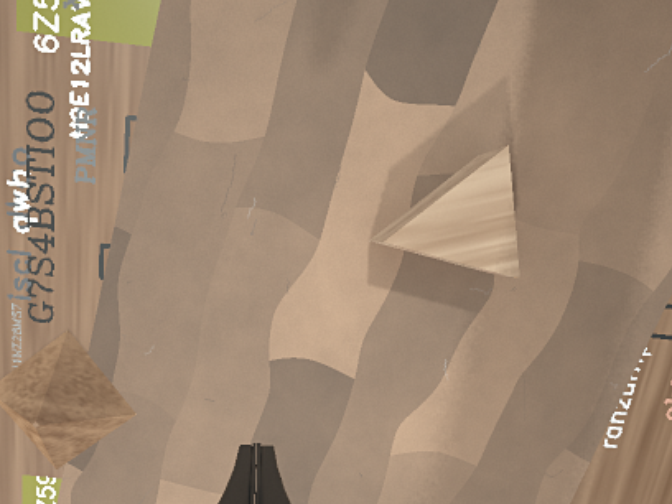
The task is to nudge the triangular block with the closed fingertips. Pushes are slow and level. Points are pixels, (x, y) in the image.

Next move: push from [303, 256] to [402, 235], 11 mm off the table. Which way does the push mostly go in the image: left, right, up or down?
right

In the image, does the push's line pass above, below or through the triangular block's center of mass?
Through it

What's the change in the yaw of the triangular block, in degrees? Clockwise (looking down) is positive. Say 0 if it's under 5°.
0
